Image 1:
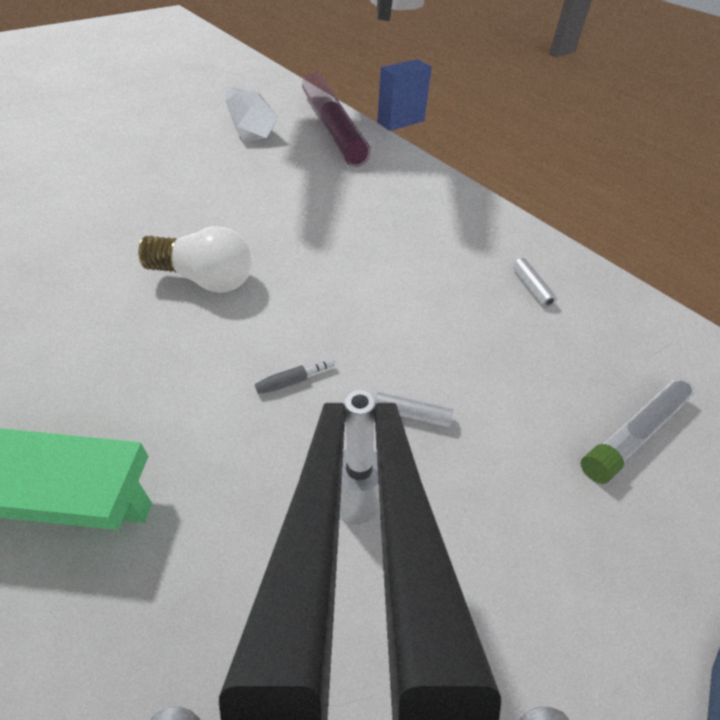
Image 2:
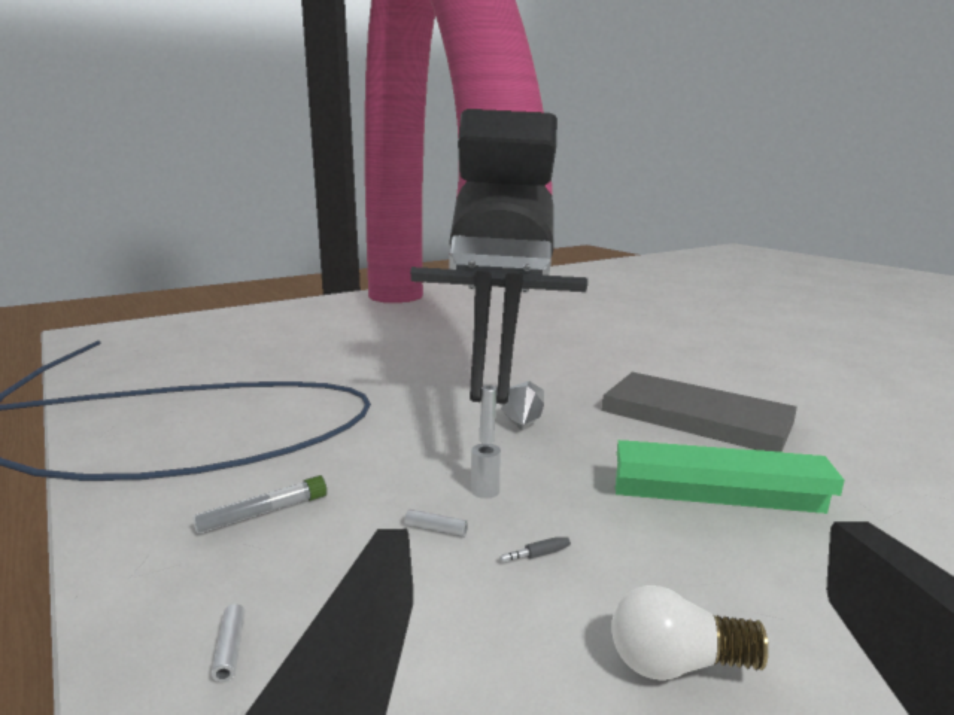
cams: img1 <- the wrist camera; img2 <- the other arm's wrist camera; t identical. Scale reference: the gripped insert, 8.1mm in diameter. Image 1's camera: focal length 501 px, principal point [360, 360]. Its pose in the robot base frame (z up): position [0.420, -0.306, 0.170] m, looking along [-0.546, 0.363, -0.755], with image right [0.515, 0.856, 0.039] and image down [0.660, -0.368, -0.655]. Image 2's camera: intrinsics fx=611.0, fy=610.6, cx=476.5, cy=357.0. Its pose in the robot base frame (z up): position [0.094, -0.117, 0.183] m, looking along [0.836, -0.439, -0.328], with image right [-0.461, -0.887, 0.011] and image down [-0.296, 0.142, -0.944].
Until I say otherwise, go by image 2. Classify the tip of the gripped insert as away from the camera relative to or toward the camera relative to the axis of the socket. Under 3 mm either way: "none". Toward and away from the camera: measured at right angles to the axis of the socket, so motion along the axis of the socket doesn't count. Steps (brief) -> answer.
Image 2: tip at [486, 440], socket at [486, 450]
Image 1: tip at [360, 460], socket at [359, 468]
Let g be the gap along the axis, d the offset away from image 2's camera, and s the offset to the right in image 2
s ≈ 0.0 mm
In image 2 it looks 5.1 mm out along the axis: 0.88 g + 0.47 d = 5.1
In image 1 it looks 2.4 mm out along the axis: 0.48 g - 0.87 d - 0.09 s = 2.4
Solving: g = 5.6 mm, d = 0.3 mm
So: none
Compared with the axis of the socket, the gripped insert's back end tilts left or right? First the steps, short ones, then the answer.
Tip at [486, 440]
30 mm back along its center line: [489, 389]
If it were straight, that would be at [487, 389]
The difference has a component of 2.2 px right
At about 1.9 px/mm, that's 2.2 / 1.9 = 1.2 mm
Its back end leans asin(1.2 / 30) = 2° that way, so its tip points left
So: Right
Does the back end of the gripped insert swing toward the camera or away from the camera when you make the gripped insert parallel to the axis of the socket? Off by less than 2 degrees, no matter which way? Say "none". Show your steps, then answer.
Tip at [486, 440]
30 mm back along its center line: [489, 389]
If it were straight, that would be at [487, 389]
The difference has a component of 0.0 px away from the camera
At about 0.72 px/mm, that's 0.0 / 0.72 = 0.0 mm
Its back end leans asin(0.0 / 30) = 0° that way
So: none
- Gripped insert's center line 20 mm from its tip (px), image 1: [360, 424]
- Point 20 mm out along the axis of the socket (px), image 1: [361, 434]
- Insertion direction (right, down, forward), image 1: [-0.04, 0.65, 0.75]
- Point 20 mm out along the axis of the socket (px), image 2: [486, 416]
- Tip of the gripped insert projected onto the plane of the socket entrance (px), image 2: [486, 449]
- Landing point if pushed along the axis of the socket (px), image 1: [359, 468]
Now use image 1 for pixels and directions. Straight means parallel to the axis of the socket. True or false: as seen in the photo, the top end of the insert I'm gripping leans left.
True
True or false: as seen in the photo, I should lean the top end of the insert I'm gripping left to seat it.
False
